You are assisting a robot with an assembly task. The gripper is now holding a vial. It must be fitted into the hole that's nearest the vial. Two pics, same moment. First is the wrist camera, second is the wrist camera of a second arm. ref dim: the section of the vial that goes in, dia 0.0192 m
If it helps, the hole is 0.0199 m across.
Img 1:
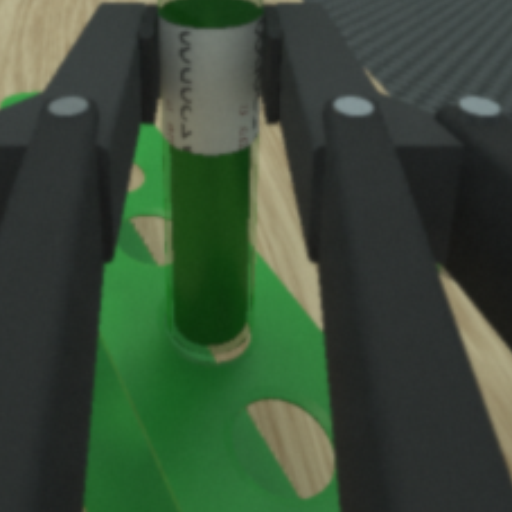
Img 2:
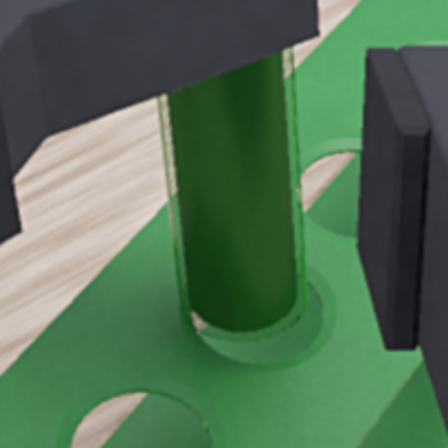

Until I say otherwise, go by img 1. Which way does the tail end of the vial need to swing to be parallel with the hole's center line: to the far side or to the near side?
far side
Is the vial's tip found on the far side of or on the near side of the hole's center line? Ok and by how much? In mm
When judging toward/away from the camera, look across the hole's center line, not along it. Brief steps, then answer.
Img 1: tip at [210, 322], hole at [208, 321]
Img 2: tip at [243, 303], hole at [258, 307]
Let g be the gap along the axis, d the offset away from img 1's camera, and s the offset to the right in img 1
s ≈ 0.5 mm
In img 1 it looks 0.1 mm out along the axis: 0.72 g + 0.69 d = 0.1
In img 2 it looks -2.1 mm across the axis (right is positive): 0.94 d + 0.34 s = -2.1
Solving: g = 2.5 mm, d = -2.4 mm
=> near side, 2.4 mm
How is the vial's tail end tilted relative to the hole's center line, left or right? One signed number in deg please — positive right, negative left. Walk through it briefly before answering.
Tip at [210, 322]
50 mm back along its center line: [210, 122]
If it were straight, that would be at [257, 125]
The difference has a component of 45.8 px left
At about 5.09 px/mm, that's 45.8 / 5.09 = 9.0 mm
Its tail end leans asin(9.0 / 50) = 10° that way, so its tip points right
=> -10
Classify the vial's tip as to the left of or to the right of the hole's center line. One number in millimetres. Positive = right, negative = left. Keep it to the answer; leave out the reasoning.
0.5
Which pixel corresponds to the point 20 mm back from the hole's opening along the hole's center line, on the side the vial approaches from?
[225, 249]
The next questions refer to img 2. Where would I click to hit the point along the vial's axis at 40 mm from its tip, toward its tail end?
[224, 80]
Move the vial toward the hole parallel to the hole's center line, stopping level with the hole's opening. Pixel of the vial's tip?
[243, 313]
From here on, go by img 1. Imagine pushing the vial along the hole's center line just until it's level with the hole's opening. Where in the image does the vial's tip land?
[208, 330]
